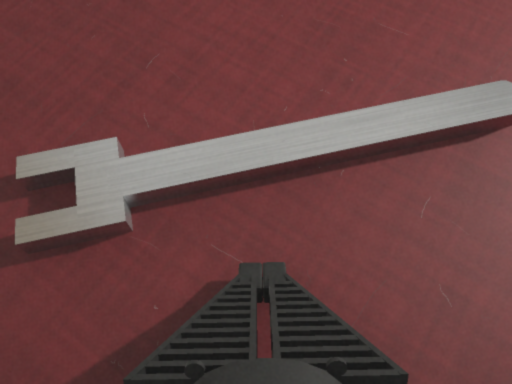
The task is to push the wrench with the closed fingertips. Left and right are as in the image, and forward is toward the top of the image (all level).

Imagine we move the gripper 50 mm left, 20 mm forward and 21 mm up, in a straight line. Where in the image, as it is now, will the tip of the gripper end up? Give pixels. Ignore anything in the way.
(139, 208)

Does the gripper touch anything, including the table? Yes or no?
No

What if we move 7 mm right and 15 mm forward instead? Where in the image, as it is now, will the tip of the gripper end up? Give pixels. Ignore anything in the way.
(278, 236)

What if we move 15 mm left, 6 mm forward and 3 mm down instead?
(227, 259)

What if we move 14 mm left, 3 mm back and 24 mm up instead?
(223, 259)

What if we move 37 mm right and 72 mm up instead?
(391, 192)
